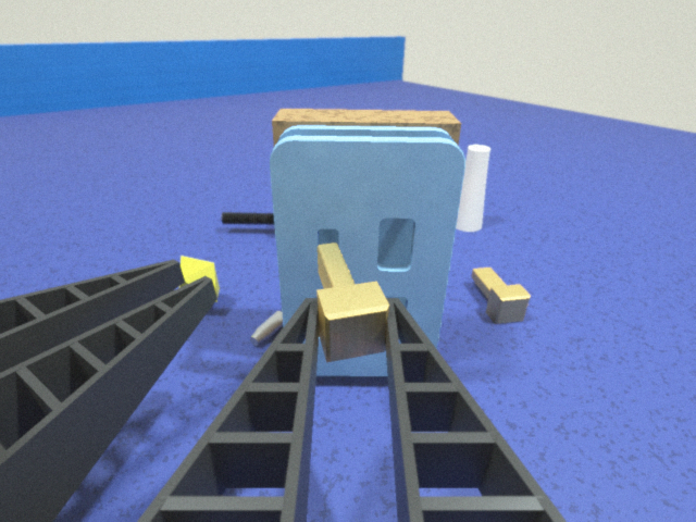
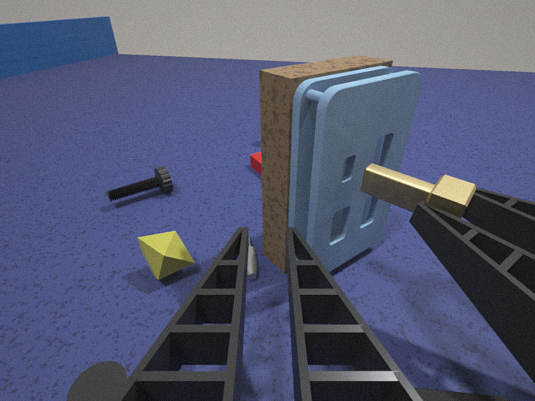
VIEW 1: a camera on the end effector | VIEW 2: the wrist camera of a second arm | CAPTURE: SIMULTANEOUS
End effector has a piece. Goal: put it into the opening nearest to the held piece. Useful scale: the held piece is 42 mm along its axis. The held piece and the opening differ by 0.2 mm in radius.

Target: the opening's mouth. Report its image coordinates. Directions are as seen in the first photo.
(328,244)
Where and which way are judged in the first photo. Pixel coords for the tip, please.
(327,257)
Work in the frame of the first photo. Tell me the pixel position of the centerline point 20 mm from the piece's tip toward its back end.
(340,290)
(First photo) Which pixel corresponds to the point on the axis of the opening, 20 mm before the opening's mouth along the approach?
(325,272)
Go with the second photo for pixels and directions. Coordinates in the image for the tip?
(364,176)
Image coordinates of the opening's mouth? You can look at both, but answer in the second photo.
(348,168)
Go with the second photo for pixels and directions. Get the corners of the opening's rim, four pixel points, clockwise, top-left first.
(344,158), (356,154), (352,178), (341,183)
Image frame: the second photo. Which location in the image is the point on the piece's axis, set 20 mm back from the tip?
(408,193)
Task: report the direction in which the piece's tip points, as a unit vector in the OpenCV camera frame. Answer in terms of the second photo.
[-0.77, -0.39, 0.50]
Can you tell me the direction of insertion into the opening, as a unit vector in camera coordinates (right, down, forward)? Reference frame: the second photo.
[-0.59, -0.44, 0.68]
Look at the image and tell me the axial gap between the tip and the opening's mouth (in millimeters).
9.8
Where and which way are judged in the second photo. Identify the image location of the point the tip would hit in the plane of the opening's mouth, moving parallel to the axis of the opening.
(348,169)
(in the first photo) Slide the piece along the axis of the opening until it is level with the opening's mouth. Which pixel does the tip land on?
(328,245)
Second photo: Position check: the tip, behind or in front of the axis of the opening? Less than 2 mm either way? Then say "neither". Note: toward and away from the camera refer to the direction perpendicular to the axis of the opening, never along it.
neither
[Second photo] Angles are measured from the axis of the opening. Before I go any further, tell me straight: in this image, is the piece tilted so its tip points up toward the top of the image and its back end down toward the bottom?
No
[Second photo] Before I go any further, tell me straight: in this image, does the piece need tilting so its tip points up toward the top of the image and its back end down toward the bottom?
Yes
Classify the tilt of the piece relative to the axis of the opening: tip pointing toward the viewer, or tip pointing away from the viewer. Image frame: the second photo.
Toward
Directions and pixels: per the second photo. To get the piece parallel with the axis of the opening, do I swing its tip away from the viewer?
Yes
